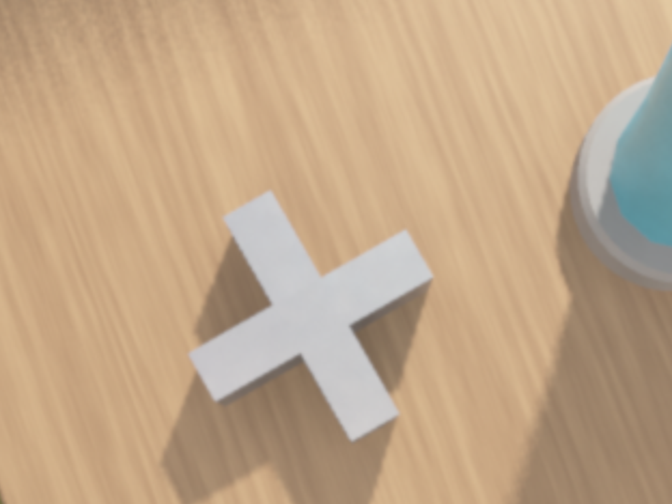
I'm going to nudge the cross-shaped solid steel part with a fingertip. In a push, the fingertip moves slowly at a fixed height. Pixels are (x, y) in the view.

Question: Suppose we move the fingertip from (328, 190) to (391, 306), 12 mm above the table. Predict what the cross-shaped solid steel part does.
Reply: It slides, and turns clockwise by about 30° (seen from above).
